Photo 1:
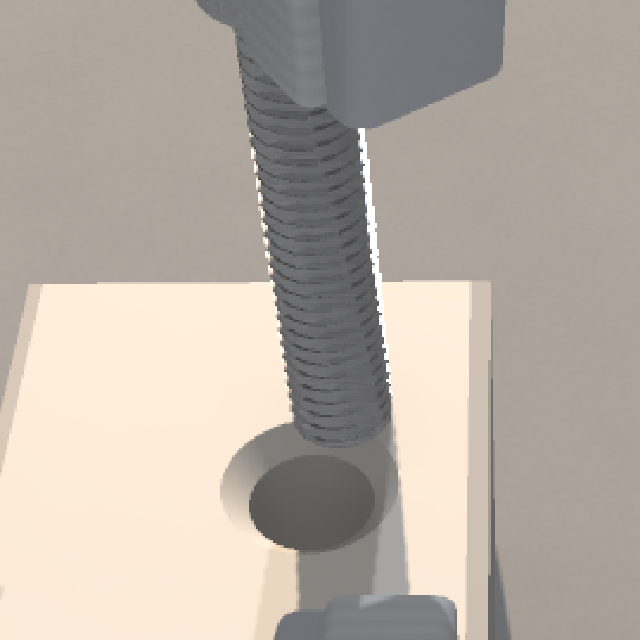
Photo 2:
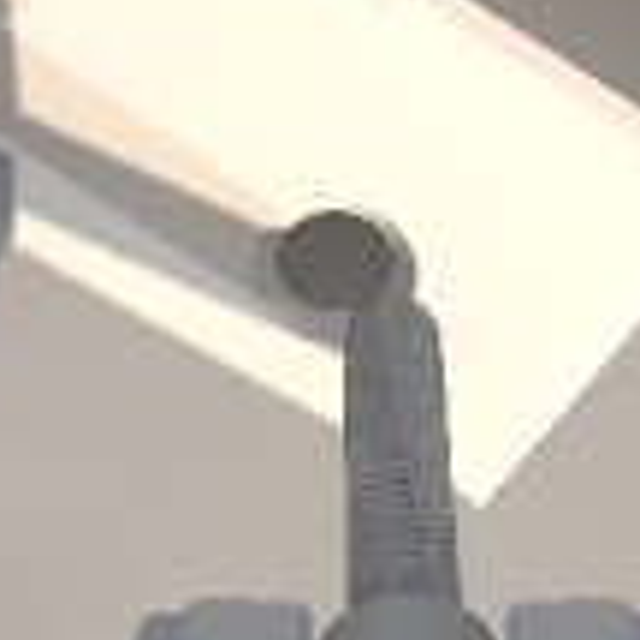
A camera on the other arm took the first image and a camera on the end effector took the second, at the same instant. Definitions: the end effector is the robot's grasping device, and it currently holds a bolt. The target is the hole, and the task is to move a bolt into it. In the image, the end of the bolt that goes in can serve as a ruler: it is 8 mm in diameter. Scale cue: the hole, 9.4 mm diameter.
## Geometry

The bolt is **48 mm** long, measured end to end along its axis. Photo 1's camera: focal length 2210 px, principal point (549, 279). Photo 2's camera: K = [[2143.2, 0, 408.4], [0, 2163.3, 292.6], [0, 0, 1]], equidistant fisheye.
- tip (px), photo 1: (342, 413)
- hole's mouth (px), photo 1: (310, 484)
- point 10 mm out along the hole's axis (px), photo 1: (300, 392)
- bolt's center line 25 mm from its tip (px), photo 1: (310, 161)
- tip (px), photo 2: (392, 336)
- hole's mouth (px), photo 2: (333, 274)
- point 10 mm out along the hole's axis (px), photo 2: (329, 343)
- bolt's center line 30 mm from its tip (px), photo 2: (402, 569)
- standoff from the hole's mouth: 0.3 mm
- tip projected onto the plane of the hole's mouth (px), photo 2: (392, 334)
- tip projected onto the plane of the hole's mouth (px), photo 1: (342, 415)
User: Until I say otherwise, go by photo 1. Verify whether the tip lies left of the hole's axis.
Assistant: no
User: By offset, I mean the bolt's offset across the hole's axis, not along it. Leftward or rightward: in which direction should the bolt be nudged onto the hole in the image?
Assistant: Leftward
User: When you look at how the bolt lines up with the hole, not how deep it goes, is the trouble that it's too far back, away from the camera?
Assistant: Yes
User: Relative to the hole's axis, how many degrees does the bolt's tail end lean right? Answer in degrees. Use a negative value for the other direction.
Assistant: -1.5
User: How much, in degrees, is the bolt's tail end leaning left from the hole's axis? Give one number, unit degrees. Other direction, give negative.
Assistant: 1.5
